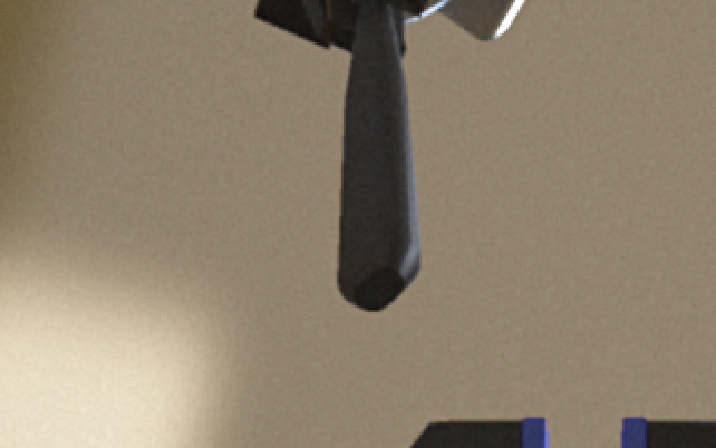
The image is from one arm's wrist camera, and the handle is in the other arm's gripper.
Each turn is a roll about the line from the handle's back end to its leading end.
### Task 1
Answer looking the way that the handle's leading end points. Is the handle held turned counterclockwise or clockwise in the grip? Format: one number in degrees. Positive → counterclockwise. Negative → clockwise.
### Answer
21
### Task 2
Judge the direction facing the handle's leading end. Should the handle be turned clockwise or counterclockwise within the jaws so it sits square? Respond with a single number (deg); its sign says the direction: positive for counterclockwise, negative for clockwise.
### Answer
21
